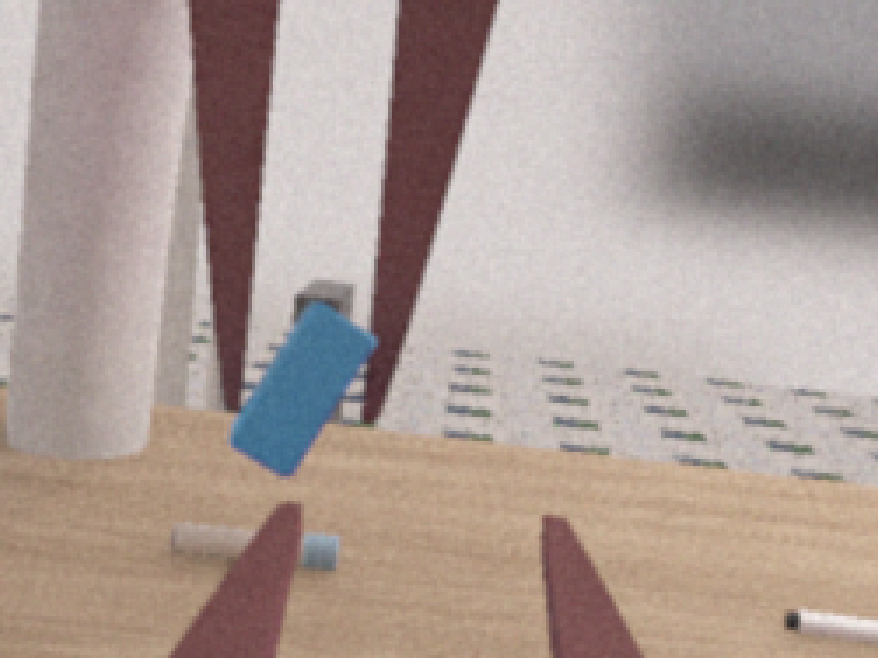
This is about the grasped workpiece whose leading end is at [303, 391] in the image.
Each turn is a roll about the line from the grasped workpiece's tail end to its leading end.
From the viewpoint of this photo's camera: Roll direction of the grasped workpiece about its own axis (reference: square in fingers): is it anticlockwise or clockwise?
clockwise
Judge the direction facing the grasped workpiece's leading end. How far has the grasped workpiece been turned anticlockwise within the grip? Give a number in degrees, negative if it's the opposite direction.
-27
